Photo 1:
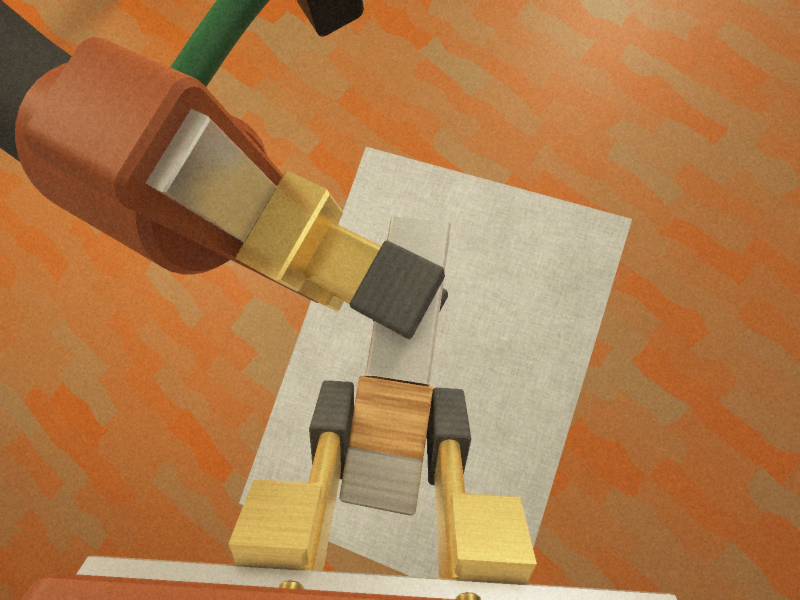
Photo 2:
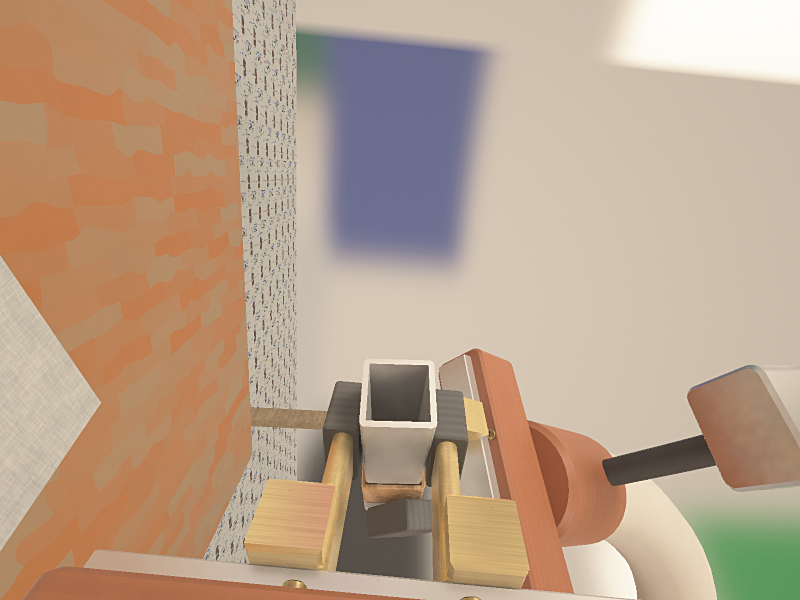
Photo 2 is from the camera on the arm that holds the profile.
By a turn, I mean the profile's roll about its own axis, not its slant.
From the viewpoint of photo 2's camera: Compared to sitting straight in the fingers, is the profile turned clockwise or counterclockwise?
counterclockwise

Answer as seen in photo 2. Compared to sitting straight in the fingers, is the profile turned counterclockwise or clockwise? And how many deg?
4 degrees counterclockwise

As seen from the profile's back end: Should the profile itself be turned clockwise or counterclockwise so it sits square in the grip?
clockwise
